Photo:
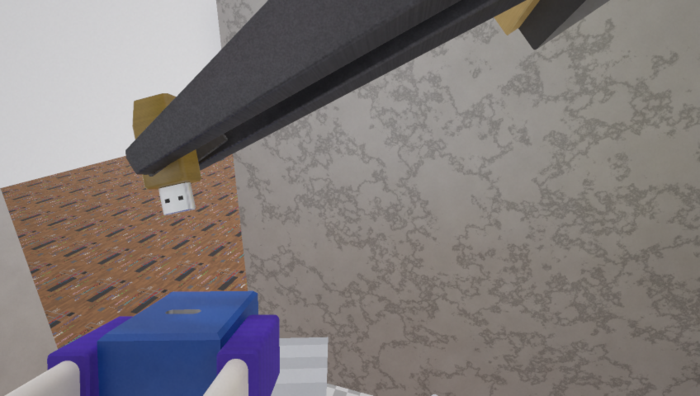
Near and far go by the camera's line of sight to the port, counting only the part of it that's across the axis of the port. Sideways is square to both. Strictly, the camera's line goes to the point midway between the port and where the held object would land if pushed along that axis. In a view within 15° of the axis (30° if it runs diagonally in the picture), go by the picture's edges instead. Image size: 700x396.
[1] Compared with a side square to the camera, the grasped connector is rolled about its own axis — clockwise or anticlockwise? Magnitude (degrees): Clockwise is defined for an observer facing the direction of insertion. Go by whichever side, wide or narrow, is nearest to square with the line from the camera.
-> 34° clockwise
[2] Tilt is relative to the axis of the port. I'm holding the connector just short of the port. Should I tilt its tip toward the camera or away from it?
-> Away from the camera.
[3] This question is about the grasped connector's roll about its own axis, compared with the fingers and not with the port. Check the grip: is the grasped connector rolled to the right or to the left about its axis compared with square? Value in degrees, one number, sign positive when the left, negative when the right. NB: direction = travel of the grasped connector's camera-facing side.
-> 0
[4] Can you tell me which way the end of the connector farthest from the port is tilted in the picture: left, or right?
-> Left
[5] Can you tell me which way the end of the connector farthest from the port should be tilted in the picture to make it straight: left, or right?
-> Right
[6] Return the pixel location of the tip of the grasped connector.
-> (179, 212)
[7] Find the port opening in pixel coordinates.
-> (183, 311)
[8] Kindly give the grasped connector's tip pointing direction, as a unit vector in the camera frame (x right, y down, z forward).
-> [0.20, 0.98, 0.00]
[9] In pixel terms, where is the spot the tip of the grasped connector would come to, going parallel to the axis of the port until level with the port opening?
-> (182, 312)
